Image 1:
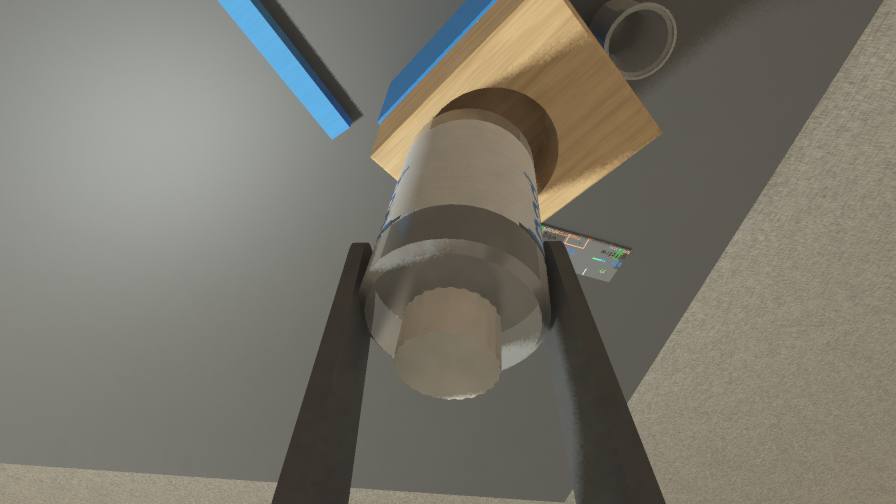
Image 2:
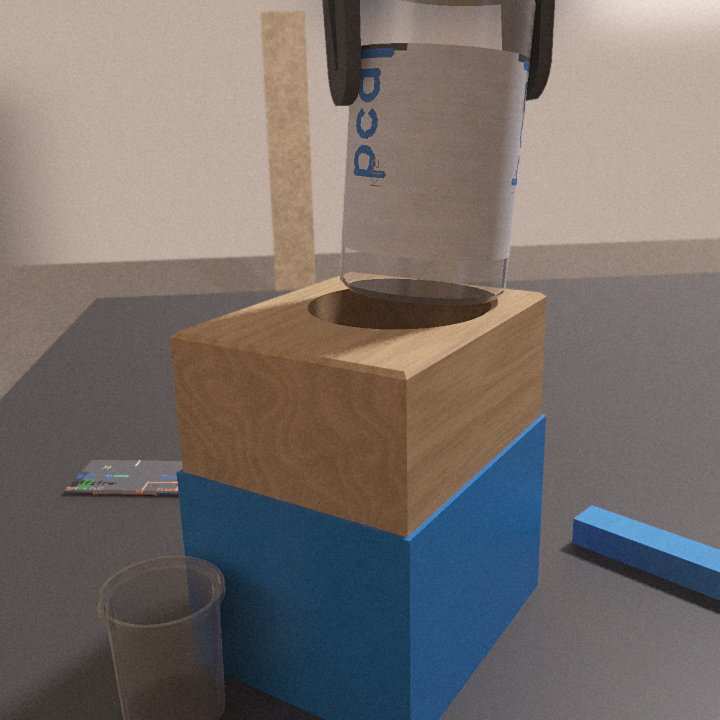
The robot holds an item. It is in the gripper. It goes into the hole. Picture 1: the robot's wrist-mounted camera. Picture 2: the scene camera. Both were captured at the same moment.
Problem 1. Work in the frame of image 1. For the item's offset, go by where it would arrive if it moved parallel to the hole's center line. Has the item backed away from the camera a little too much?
Yes
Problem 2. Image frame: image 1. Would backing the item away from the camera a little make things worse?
Yes
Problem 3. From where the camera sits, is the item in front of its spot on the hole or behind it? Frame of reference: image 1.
behind
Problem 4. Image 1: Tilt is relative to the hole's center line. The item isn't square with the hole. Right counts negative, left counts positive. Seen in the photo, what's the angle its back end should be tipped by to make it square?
-5.9°
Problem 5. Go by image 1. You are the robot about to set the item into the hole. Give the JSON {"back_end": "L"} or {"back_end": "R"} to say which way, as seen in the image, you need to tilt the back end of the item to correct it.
{"back_end": "R"}
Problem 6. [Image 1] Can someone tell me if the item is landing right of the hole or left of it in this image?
It's landing left of it.
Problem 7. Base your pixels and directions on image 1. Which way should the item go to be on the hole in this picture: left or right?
right
